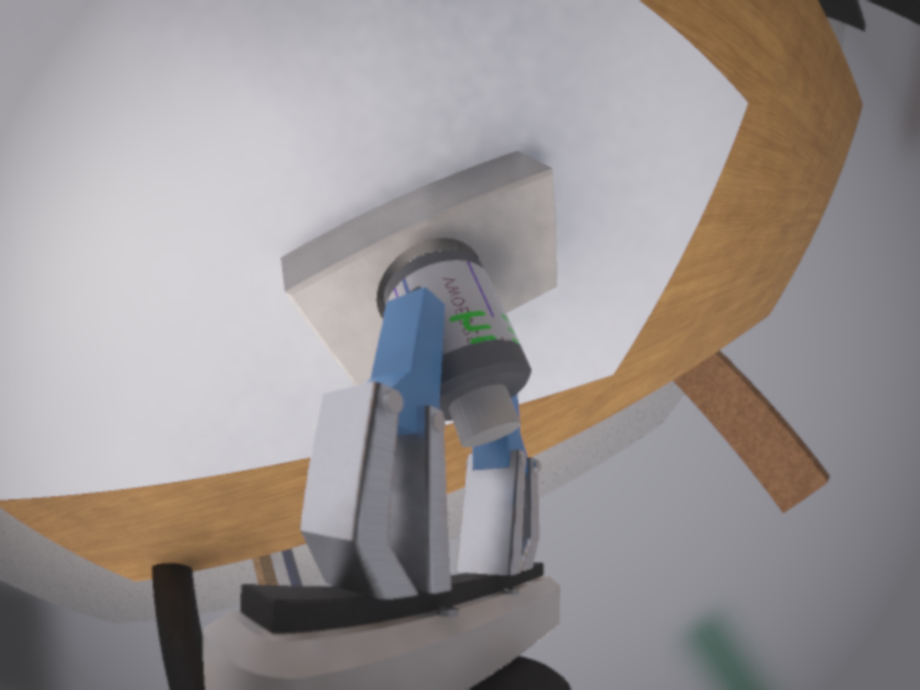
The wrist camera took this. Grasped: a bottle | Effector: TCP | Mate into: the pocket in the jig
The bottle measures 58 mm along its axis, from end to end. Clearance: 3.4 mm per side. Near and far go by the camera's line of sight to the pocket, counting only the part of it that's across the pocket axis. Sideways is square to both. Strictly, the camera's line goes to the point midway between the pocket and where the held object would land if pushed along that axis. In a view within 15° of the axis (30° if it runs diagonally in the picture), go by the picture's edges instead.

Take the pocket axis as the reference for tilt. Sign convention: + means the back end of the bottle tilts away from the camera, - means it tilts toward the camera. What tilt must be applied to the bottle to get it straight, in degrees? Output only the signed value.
-11
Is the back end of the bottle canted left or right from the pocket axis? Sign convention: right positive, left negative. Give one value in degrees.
-12
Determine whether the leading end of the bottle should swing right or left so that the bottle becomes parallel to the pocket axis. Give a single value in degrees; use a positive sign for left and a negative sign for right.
+12
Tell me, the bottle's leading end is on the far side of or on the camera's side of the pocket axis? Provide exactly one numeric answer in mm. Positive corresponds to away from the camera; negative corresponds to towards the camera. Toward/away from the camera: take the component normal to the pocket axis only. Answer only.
-6.4
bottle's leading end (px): (433, 283)
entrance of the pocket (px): (431, 289)
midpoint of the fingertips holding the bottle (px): (461, 341)
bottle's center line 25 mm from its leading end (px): (455, 340)
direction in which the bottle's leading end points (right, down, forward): [-0.32, -0.84, 0.44]
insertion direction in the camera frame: [-0.44, -0.65, 0.62]
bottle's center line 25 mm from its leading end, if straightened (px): (464, 325)
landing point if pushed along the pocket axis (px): (428, 276)
